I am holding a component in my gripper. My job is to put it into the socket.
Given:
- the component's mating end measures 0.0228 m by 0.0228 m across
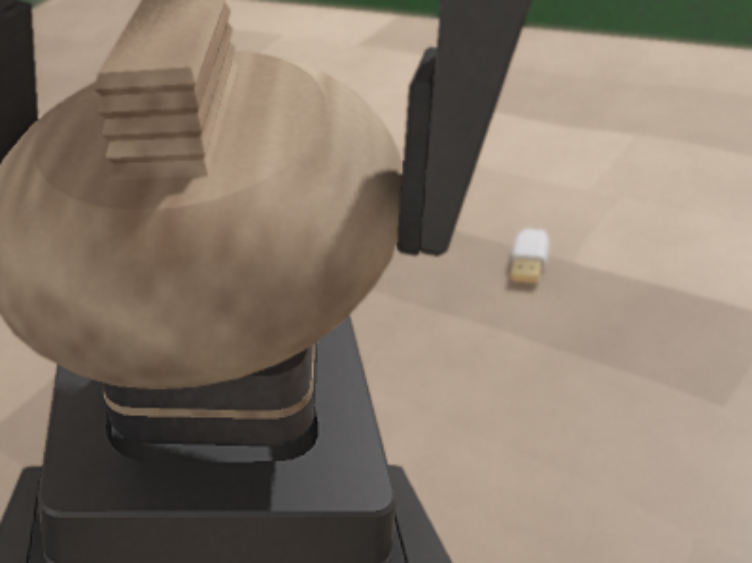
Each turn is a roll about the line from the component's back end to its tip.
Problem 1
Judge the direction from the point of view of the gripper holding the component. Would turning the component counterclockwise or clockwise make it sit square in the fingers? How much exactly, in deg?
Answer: 12° clockwise

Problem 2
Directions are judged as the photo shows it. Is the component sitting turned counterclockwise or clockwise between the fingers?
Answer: counterclockwise
